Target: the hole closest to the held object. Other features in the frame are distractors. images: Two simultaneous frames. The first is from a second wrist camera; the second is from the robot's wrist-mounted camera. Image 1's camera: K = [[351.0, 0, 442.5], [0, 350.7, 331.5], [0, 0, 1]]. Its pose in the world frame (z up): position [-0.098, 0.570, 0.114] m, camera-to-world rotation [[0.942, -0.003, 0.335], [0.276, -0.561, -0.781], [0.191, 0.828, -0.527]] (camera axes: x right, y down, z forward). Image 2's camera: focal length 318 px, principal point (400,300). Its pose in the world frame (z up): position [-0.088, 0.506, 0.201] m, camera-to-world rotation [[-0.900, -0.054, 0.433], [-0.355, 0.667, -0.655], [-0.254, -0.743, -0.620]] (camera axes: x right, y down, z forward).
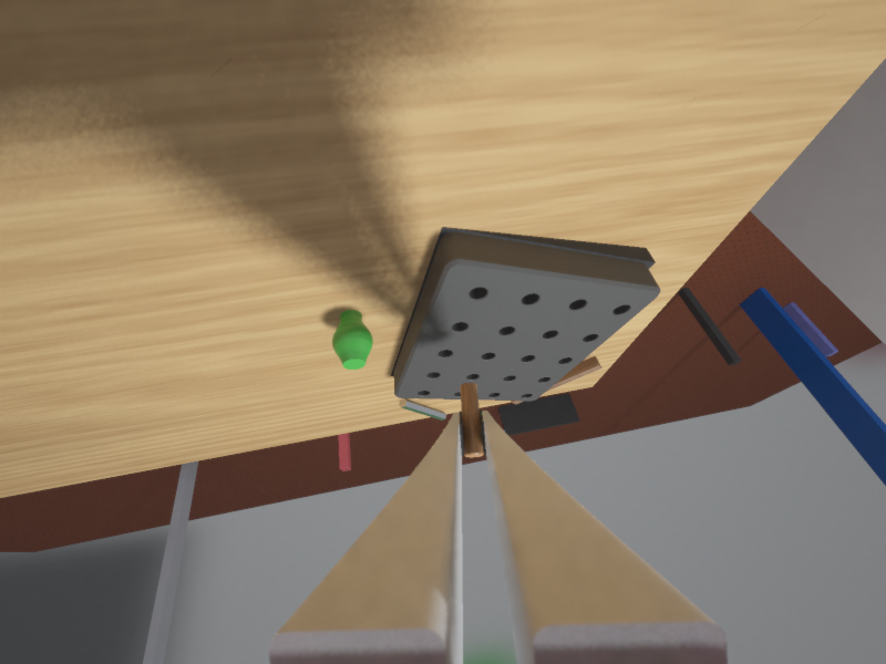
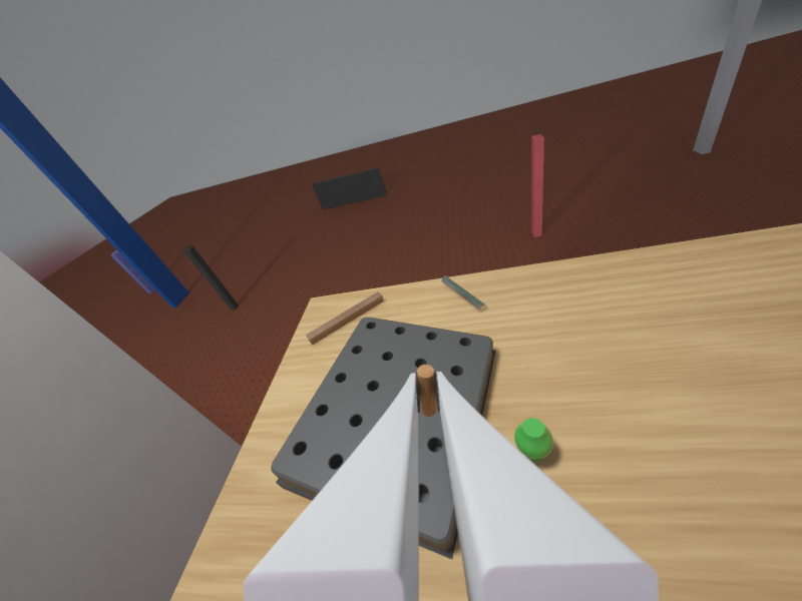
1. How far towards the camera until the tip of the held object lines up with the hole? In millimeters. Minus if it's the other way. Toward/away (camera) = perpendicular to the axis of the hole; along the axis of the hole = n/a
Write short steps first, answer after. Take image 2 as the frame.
Image 2: tip at (428,410), hole at (435,444)
Image 1: tip at (468,385), hole at (459,327)
Let g be the gap along the axis, d the offset away from image 2's camera, and s the offset to the right in image 2
s ≈ 0.7 mm
In image 2 it looks 16.6 mm out along the axis: 0.41 g + 0.91 d = 16.6
In image 1 it looks 27.5 mm out along the axis: 0.83 g + 0.56 d + 0.05 s = 27.5
Solving: g = 29.9 mm, d = 4.8 mm
=> 4.8
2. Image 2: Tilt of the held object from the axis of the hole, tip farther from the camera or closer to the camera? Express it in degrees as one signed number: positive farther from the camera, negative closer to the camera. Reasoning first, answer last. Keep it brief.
Tip at (428,410)
30 mm back along its center line: (425,373)
If it were straight, that would be at (421,377)
The difference has a component of 3.9 px farther from the camera
At about 1.8 px/mm, that's 3.9 / 1.8 = 2.2 mm
Its rear end leans asin(2.2 / 30) = 4° that way, so its tip points closer to the camera
=> -4
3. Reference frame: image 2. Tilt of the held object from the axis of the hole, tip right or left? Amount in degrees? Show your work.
Tip at (428,410)
30 mm back along its center line: (425,373)
If it were straight, that would be at (421,377)
The difference has a component of 5.1 px right
At about 2.13 px/mm, that's 5.1 / 2.13 = 2.4 mm
Its rear end leans asin(2.4 / 30) = 5° that way, so its tip points left
=> left, 5 degrees
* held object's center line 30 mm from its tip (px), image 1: (473,451)
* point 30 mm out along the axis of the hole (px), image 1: (468,380)
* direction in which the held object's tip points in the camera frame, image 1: [-0.04, -0.87, 0.48]
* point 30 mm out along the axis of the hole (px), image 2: (429,418)
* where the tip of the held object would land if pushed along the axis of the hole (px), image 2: (434,435)
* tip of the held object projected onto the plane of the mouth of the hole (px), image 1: (460,332)
